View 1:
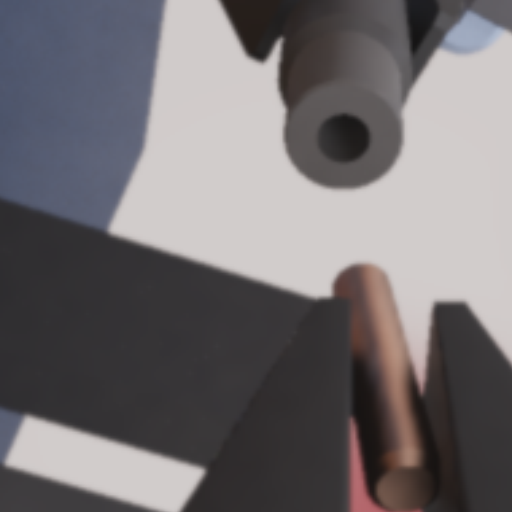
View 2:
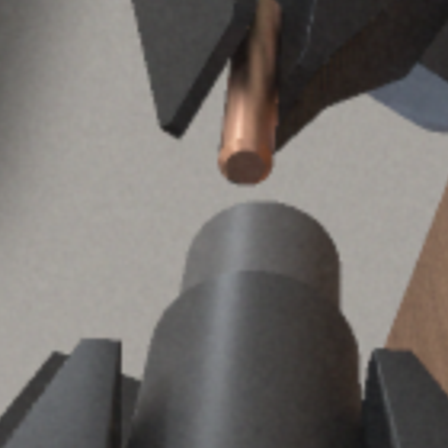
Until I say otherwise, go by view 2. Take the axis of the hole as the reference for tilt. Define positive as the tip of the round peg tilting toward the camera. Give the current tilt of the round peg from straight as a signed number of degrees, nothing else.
-10
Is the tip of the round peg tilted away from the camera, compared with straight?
Yes
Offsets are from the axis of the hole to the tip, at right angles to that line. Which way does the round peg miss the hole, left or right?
left
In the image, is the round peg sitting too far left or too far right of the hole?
Left
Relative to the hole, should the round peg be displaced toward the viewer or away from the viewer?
Toward the viewer
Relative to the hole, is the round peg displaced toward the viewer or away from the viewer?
Away from the viewer
